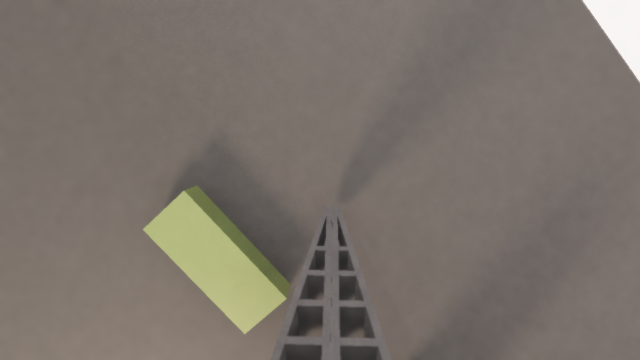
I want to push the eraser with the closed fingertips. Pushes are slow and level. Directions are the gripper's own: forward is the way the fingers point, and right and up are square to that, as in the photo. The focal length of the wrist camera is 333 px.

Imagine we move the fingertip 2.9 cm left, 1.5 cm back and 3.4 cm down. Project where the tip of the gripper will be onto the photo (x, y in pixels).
(262, 300)

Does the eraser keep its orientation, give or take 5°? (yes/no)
no
